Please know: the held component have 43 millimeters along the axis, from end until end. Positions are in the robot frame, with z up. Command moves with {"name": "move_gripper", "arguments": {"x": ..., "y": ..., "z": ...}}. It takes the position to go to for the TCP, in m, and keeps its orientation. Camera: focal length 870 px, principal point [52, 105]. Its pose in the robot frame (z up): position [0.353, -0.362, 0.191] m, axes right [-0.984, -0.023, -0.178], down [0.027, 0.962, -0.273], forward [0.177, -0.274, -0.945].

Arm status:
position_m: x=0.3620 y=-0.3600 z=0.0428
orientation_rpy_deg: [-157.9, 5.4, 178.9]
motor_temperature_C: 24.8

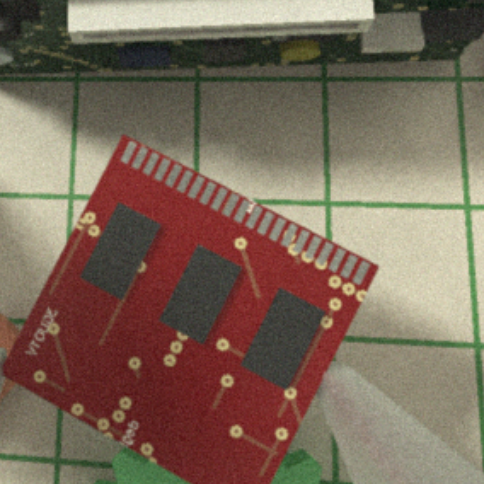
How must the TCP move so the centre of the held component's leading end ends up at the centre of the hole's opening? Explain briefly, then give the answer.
Now at x=0.3620 y=-0.3600 z=0.0428
Move by x=0.0041 y=-0.0272 z=0.0028
x: 0.3620 + 0.0041 = 0.3661
y: -0.3600 - 0.0272 = -0.3872
z: 0.0428 + 0.0028 = 0.0456
Final answer: {"name": "move_gripper", "arguments": {"x": 0.3661, "y": -0.3872, "z": 0.0456}}
